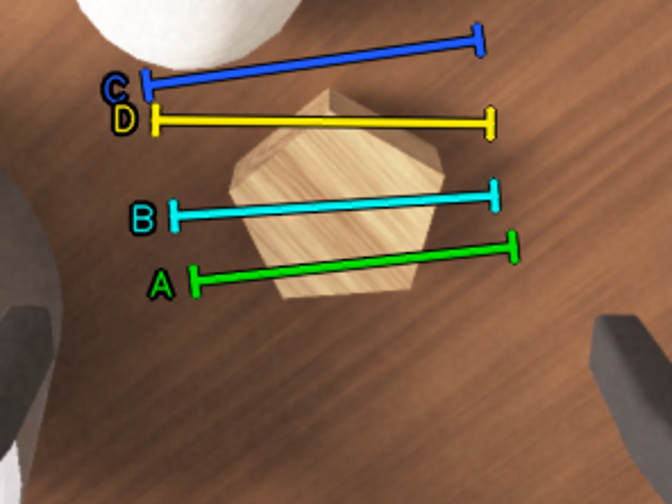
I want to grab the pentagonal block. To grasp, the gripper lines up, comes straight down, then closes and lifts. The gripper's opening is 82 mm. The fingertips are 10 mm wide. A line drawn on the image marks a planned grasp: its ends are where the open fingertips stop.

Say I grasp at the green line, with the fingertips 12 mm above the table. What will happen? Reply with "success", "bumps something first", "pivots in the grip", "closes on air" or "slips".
success
